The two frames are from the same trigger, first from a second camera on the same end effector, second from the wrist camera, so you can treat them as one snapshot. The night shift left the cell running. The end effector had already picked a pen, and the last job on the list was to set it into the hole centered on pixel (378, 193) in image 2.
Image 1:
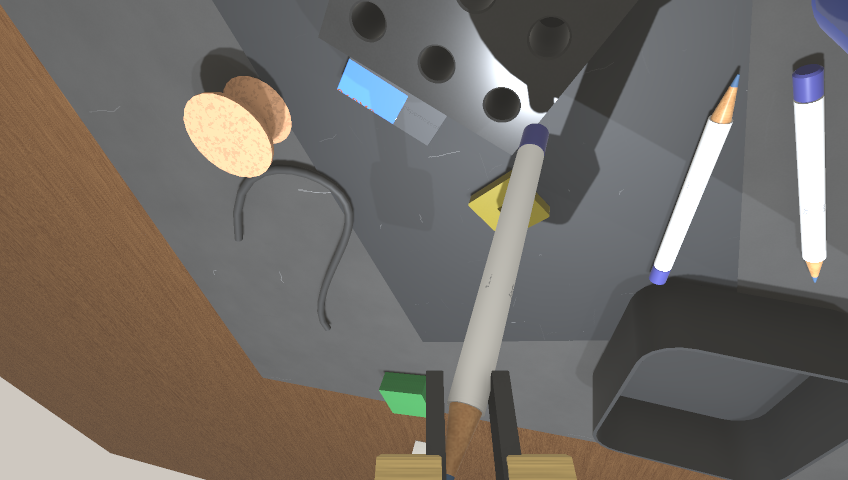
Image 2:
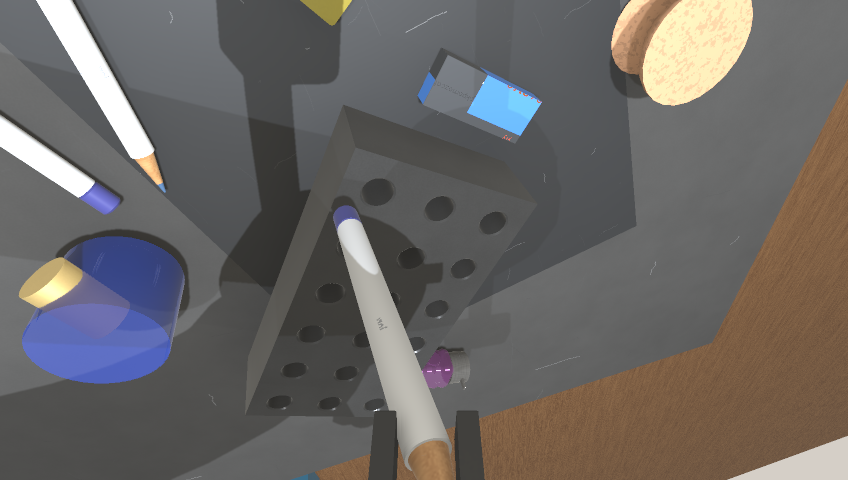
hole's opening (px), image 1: [501, 105]
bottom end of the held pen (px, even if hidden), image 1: [536, 132]
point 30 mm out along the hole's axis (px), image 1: [490, 141]
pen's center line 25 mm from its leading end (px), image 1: [525, 175]
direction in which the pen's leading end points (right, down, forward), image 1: [0.30, -0.77, 0.56]
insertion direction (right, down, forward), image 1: [0.26, -0.67, 0.69]
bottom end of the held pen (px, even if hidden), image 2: [345, 215]
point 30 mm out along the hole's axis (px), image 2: [391, 234]
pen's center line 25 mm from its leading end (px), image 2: [355, 245]
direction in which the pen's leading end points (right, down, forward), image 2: [-0.30, -0.48, 0.83]
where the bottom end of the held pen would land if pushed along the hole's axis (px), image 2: [341, 195]
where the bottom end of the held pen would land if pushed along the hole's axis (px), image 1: [539, 114]

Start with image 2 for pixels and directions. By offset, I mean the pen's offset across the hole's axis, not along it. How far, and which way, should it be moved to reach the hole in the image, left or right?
16.0 mm right

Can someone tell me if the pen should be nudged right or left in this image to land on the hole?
It should be nudged right.

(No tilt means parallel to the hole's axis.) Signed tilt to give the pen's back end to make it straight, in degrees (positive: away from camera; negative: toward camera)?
+9.2°

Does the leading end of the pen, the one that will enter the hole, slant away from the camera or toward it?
away

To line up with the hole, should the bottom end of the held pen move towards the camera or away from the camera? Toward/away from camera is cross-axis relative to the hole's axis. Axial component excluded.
away

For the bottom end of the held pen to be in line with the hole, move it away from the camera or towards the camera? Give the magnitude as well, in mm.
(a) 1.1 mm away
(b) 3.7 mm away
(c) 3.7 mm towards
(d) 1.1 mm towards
b
